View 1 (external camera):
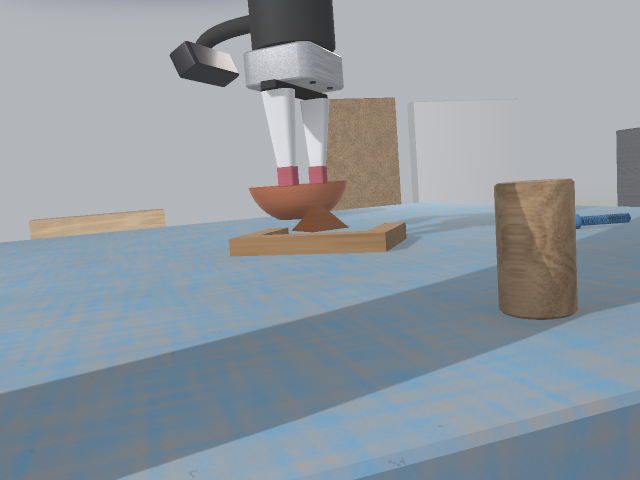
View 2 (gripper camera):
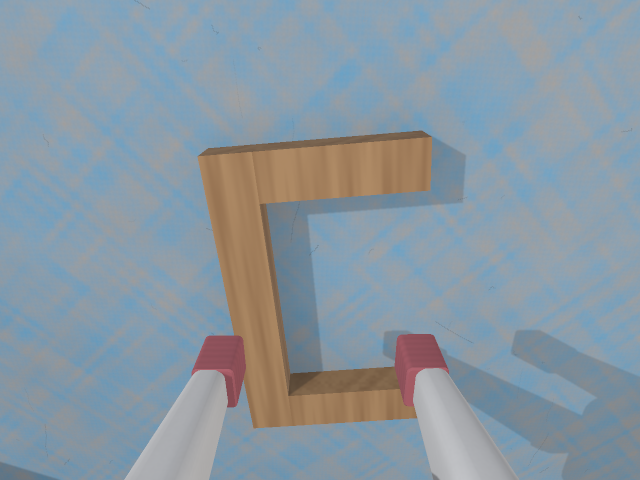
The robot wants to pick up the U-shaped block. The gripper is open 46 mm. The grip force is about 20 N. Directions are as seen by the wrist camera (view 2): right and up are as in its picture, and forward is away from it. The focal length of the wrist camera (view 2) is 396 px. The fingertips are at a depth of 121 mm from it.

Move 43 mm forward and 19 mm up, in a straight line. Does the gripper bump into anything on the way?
Yes.

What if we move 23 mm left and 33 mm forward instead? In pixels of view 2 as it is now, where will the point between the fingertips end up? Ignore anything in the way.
(261, 328)

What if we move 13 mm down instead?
(320, 393)

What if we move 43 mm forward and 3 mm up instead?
(319, 316)

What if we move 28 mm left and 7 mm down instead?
(227, 376)

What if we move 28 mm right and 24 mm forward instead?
(397, 333)

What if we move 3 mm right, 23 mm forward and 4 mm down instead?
(328, 345)
